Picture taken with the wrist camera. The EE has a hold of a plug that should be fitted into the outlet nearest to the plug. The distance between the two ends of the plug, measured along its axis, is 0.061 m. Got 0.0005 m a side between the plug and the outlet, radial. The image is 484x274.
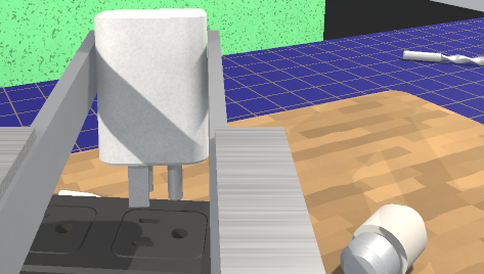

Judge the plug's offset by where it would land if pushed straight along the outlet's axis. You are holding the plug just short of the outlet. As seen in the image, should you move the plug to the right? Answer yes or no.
Yes
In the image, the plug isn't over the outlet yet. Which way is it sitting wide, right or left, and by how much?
Left, 1.1 mm
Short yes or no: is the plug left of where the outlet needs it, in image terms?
Yes
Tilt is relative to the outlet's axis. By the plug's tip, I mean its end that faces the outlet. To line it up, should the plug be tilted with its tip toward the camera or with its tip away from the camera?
Tilt it 9° with its tip away from the camera.
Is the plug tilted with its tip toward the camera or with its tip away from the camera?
It's tilted 9° with its tip toward the camera.
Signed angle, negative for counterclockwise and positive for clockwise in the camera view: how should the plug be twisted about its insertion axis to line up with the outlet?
4°
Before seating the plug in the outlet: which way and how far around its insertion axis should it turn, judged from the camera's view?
clockwise 4°
